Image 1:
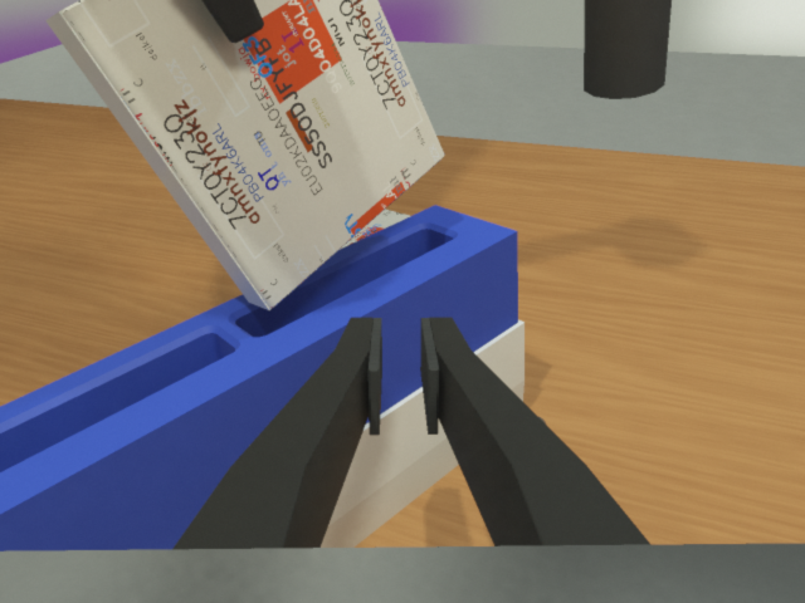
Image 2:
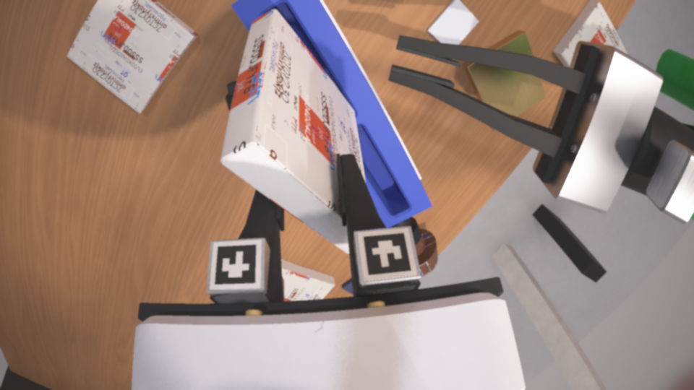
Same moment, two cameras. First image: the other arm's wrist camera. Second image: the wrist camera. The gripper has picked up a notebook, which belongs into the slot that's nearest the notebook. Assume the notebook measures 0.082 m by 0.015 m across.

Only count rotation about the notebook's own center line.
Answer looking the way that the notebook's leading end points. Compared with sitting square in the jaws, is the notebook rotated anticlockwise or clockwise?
anticlockwise

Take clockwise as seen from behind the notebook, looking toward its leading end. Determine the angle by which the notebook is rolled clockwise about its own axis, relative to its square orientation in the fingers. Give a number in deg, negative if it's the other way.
-29

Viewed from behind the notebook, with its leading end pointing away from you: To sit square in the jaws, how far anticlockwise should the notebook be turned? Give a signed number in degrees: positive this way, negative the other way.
-29
